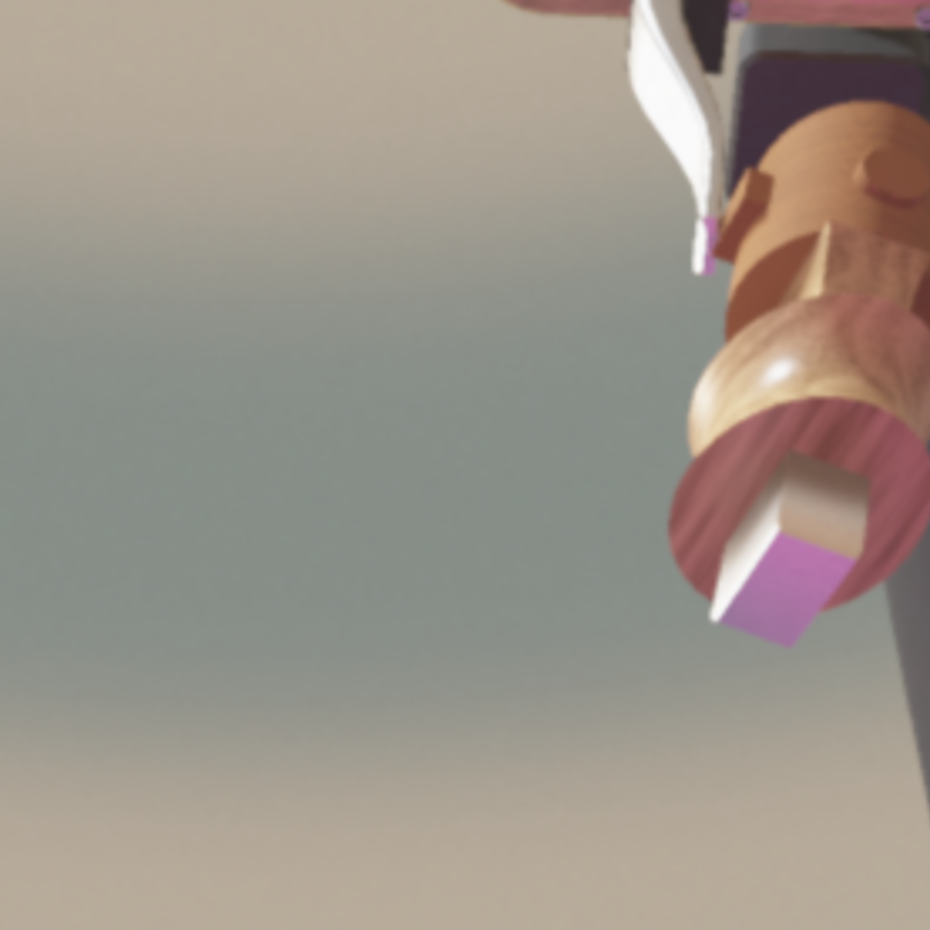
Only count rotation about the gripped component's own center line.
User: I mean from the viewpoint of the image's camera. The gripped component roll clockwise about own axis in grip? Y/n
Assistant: yes
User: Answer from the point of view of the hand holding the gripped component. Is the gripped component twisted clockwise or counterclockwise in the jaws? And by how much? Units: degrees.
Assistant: counterclockwise, 17°
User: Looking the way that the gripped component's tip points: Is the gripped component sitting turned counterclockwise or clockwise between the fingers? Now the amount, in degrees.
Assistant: counterclockwise, 17°
